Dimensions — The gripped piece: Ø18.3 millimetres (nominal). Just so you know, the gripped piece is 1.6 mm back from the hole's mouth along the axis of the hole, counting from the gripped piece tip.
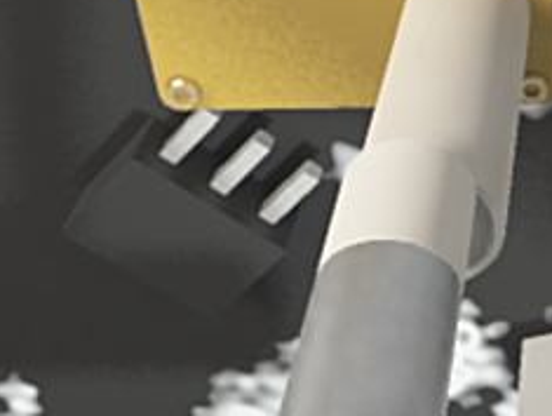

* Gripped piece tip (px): (410, 187)
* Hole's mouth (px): (425, 228)
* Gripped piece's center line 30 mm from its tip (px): (371, 374)
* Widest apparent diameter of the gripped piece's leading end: 133 px
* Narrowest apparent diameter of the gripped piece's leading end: 97 px
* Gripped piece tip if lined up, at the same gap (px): (423, 237)
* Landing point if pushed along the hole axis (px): (412, 179)
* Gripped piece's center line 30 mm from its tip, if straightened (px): (369, 370)

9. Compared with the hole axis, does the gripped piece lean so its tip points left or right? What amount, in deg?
Left, 1°

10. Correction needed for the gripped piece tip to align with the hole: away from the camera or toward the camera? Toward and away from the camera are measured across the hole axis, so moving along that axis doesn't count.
Away
